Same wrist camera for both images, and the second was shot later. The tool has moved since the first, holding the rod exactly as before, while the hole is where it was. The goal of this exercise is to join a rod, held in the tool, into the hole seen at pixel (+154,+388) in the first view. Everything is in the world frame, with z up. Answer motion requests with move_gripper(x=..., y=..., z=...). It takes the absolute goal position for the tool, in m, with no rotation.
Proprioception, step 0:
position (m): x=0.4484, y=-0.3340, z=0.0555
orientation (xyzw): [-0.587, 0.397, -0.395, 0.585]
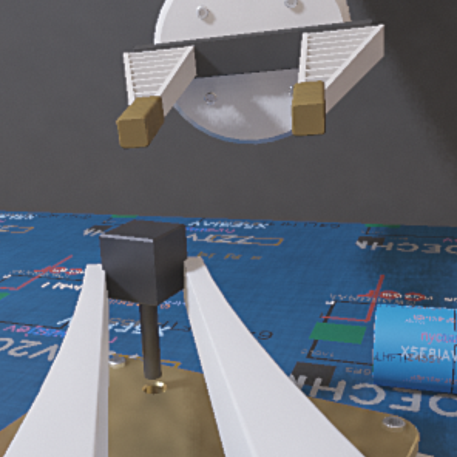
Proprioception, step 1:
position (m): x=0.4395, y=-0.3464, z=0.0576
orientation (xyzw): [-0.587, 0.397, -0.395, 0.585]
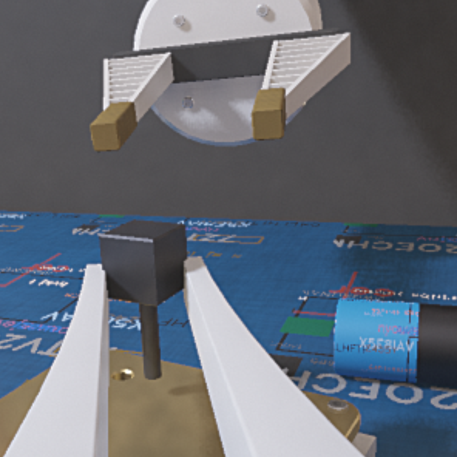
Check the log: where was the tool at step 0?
x=0.4484, y=-0.3340, z=0.0555
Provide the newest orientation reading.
[-0.587, 0.397, -0.395, 0.585]
